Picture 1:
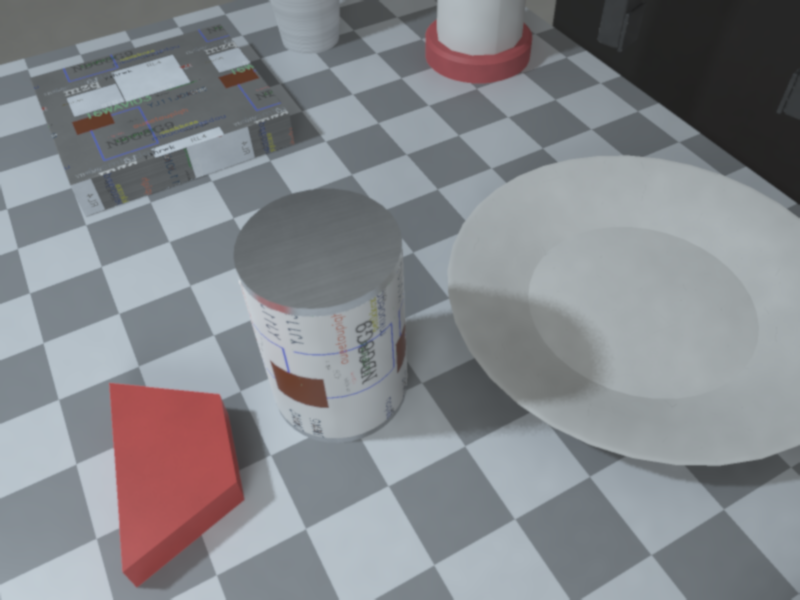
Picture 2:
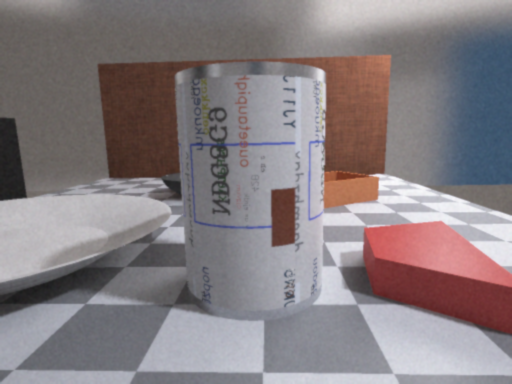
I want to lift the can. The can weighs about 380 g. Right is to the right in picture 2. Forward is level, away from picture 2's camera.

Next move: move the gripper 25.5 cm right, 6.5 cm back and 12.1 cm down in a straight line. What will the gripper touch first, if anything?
The can
